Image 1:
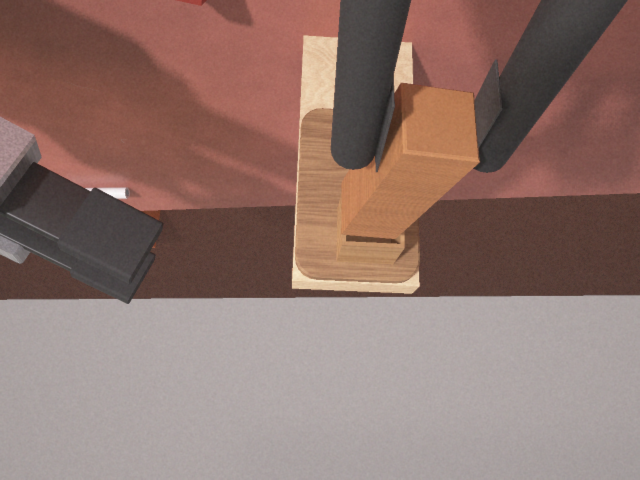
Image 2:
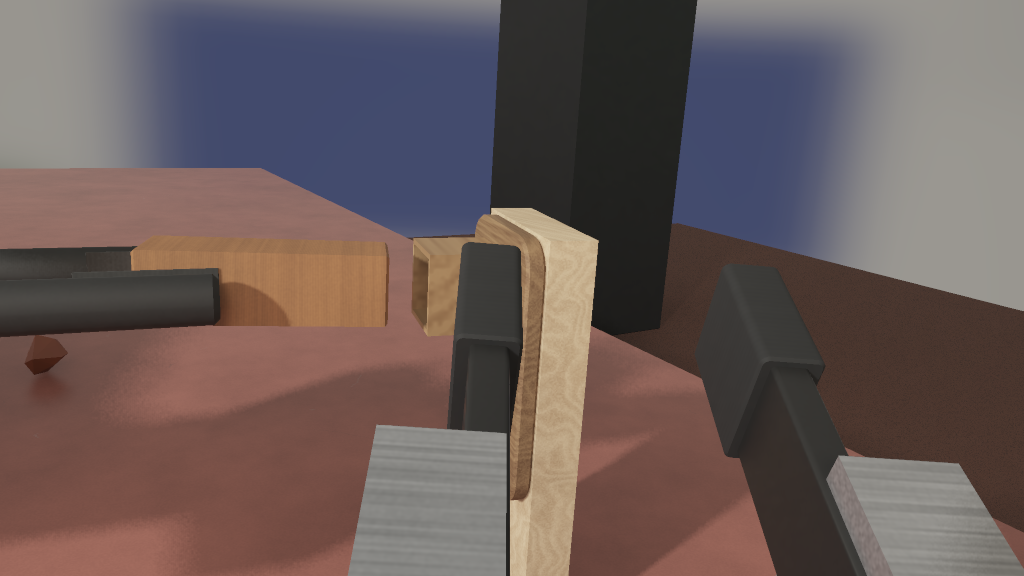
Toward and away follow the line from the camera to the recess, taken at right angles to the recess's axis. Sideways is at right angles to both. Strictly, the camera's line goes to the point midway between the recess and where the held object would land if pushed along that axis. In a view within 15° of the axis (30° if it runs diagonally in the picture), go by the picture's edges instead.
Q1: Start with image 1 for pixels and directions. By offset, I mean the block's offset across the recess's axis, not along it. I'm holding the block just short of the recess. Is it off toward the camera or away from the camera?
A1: It's off toward the camera.
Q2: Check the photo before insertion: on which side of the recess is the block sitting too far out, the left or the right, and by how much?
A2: The left, 2.8 mm
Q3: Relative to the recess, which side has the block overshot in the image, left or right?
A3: Left
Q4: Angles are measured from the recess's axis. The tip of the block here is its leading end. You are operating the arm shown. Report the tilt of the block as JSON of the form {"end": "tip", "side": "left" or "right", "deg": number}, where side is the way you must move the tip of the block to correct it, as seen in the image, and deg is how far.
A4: {"end": "tip", "side": "right", "deg": 7}
